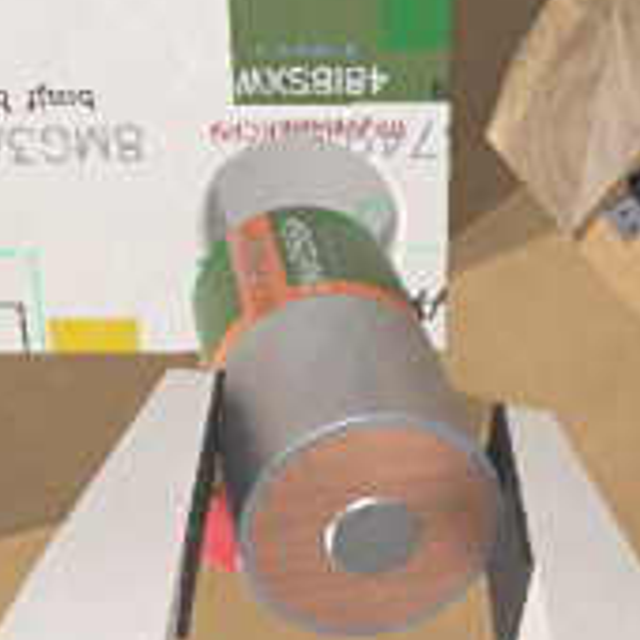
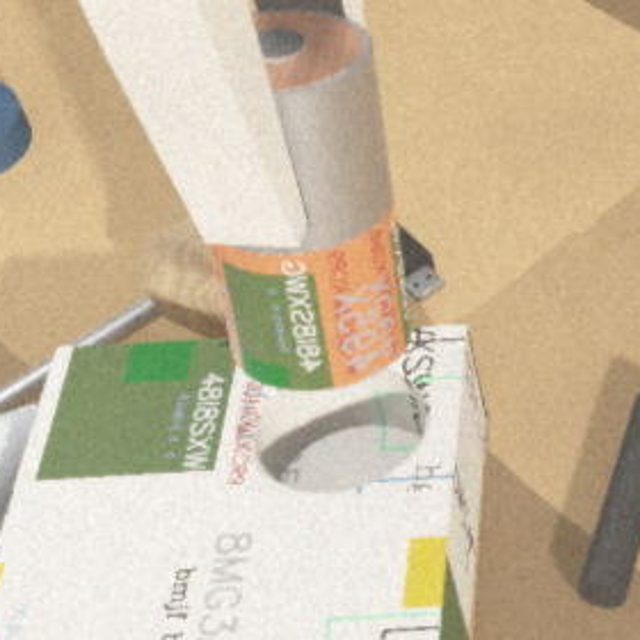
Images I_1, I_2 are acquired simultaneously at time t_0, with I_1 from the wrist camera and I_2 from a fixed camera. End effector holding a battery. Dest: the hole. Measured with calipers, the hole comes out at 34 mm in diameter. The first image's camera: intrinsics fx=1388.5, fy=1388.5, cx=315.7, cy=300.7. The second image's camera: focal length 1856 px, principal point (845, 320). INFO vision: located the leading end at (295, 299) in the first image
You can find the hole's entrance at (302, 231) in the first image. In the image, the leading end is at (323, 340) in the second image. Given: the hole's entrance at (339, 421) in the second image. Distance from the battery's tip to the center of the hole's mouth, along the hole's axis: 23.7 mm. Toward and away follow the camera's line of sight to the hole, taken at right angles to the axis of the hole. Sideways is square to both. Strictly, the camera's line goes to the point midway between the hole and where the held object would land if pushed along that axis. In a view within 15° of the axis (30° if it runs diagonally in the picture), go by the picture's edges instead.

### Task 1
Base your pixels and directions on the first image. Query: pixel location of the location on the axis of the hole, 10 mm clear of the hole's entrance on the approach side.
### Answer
(300, 254)

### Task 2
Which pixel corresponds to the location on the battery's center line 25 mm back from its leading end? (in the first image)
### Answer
(322, 380)

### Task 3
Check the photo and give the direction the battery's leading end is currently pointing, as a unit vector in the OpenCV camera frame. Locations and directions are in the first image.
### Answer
[-0.16, -0.46, 0.87]

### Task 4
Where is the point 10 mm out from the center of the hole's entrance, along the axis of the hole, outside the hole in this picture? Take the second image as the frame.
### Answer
(329, 387)

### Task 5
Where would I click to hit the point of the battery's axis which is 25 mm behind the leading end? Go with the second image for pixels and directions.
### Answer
(304, 228)

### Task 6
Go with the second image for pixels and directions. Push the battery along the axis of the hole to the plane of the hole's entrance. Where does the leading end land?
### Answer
(348, 421)

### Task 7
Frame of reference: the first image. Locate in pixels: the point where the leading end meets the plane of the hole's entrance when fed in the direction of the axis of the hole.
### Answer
(301, 240)

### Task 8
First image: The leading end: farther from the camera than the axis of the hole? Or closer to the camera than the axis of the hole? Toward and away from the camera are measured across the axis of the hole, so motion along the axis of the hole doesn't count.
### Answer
Farther

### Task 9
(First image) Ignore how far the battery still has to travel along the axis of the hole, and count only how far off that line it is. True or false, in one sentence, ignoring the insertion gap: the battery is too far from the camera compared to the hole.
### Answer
True, it is too far from the camera.

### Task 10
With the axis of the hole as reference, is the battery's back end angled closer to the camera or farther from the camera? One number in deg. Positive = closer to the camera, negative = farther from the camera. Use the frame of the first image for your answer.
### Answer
-0.9

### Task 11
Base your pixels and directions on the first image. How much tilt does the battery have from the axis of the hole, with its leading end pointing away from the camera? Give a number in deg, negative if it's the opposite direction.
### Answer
-0.9

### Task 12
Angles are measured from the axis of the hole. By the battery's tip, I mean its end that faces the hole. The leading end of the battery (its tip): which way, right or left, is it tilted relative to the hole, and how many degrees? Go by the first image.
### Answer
Left, 11.2°

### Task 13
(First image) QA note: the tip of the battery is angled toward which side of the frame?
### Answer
Left

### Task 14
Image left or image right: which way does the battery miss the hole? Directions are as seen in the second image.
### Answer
Image right

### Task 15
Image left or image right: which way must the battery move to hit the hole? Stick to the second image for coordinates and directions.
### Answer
Image left
